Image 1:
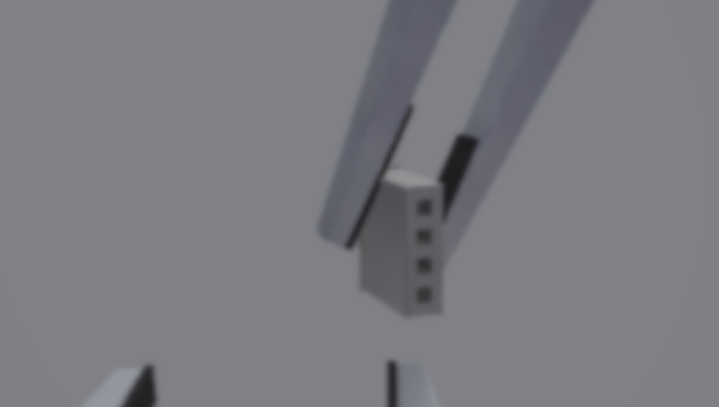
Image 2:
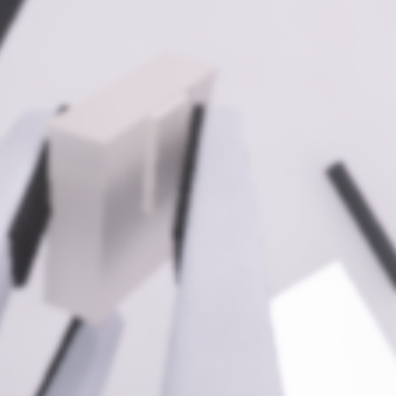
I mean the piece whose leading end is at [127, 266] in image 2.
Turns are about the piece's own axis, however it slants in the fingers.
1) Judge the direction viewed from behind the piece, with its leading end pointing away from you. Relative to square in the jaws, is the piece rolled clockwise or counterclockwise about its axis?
clockwise
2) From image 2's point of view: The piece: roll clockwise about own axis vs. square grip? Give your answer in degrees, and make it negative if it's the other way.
26
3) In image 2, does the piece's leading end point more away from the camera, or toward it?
away
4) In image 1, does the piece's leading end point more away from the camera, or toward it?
toward
